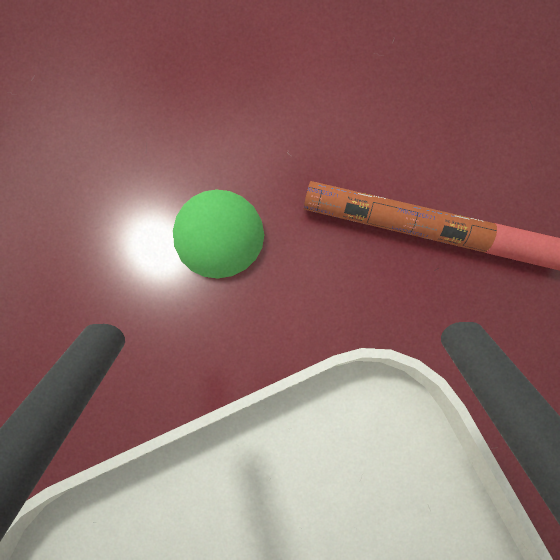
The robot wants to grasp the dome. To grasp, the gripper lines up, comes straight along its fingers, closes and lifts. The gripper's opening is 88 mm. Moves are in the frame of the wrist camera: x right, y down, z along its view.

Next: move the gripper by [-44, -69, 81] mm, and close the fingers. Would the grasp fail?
Yes.
